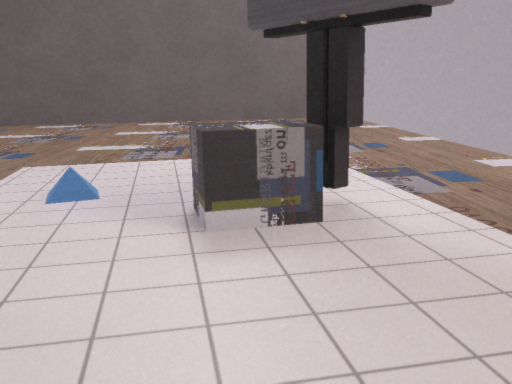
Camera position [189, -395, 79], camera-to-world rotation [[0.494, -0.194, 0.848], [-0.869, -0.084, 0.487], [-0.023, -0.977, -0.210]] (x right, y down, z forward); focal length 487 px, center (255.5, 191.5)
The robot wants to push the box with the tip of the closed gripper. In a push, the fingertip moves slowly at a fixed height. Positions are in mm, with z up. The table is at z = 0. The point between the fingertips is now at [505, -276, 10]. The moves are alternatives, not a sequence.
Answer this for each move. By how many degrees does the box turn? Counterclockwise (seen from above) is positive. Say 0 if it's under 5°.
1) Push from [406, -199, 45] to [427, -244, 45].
24
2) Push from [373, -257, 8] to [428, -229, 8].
-32
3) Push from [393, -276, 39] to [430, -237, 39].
-24
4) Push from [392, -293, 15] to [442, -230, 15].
-44
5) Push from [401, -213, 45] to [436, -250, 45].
27
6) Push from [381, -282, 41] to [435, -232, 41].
-31
